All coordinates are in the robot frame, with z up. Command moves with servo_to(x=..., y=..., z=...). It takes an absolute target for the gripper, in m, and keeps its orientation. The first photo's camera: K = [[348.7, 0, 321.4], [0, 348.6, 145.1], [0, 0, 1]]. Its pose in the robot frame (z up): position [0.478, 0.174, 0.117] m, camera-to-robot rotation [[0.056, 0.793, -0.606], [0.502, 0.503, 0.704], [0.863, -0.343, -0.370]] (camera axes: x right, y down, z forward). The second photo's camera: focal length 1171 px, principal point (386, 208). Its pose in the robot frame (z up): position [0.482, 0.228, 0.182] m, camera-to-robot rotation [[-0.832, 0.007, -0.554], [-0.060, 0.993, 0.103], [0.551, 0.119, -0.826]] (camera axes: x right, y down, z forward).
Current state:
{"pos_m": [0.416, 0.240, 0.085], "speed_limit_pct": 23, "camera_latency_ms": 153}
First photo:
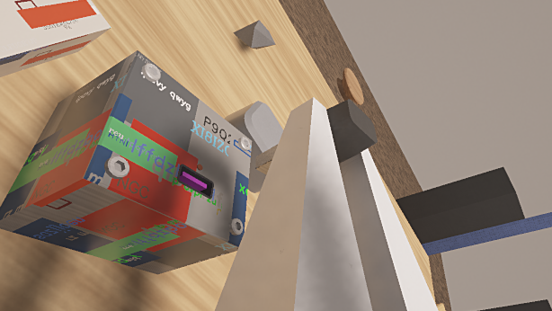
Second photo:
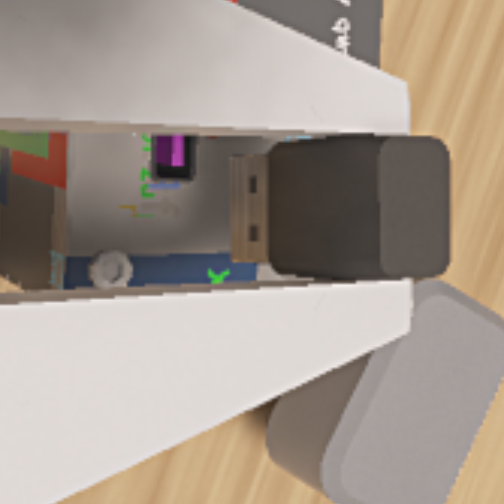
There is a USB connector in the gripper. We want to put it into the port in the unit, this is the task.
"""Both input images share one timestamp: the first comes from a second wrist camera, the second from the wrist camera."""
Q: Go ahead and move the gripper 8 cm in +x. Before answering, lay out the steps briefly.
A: Now at [0.416, 0.240, 0.085]
Move by [0.080, 0.000, 0.000]
x: 0.416 + 0.080 = 0.496
y: 0.240 + 0.000 = 0.240
z: 0.085 + 0.000 = 0.085
So: servo_to(x=0.496, y=0.240, z=0.085)
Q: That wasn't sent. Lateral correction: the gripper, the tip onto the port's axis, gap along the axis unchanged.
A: servo_to(x=0.416, y=0.232, z=0.085)
